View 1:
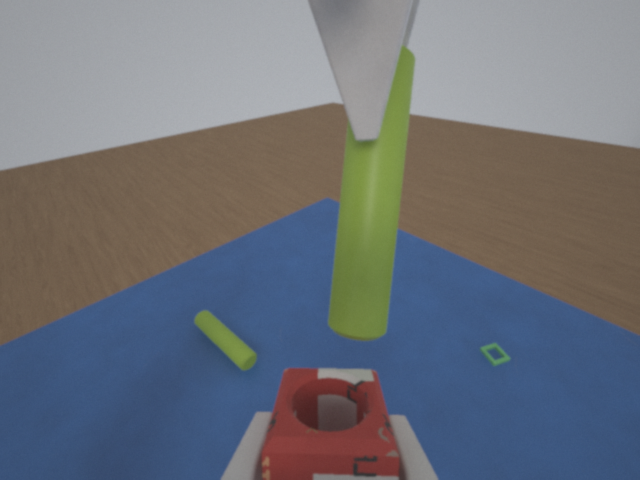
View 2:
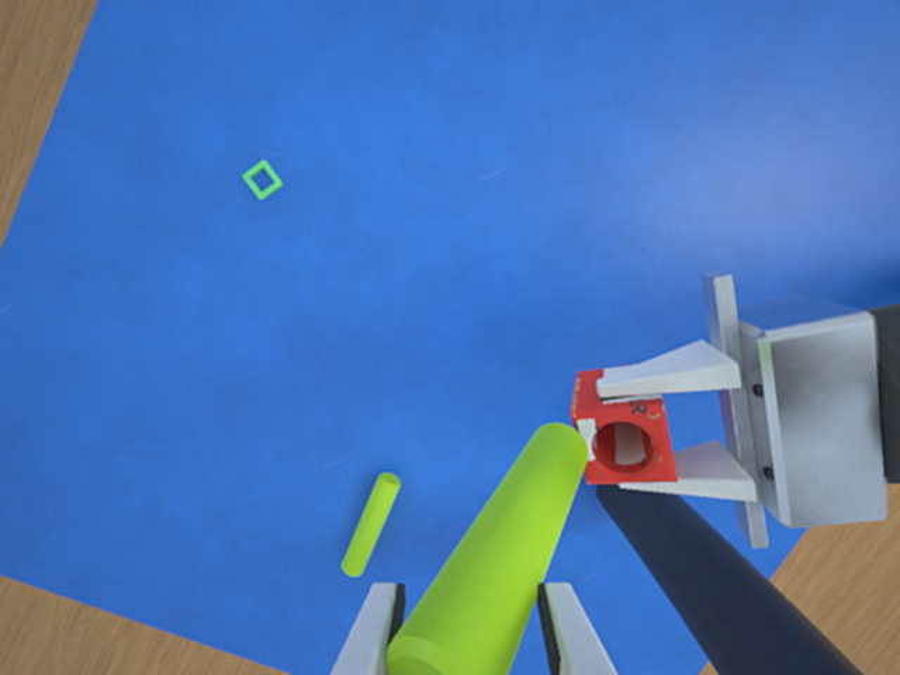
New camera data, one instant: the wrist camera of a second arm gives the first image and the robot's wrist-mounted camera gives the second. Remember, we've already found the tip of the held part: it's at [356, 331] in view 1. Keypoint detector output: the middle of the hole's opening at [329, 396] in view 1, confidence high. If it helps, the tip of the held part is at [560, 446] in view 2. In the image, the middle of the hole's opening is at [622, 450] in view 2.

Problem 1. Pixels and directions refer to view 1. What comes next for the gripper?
Swing the held part's back end 5° left and 7° to the near side, pivoting on its leading end. Move the held part 8.8 mm left and 21.9 mm to the near side. Then push it straight in.
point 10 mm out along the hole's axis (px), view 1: [329, 366]
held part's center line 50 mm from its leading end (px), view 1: [369, 198]
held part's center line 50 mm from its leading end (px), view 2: [520, 524]
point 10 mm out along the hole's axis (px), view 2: [623, 464]
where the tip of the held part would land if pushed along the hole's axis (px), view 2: [563, 432]
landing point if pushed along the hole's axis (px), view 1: [355, 359]
